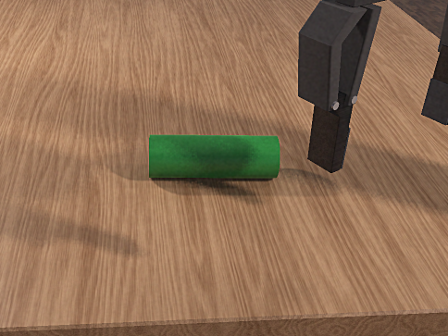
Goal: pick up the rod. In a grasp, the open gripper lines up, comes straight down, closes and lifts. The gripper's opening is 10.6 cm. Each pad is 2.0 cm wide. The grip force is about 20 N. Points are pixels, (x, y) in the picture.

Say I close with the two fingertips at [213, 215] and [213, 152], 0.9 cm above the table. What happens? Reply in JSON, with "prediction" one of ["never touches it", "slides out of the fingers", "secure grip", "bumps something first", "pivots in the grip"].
{"prediction": "secure grip"}
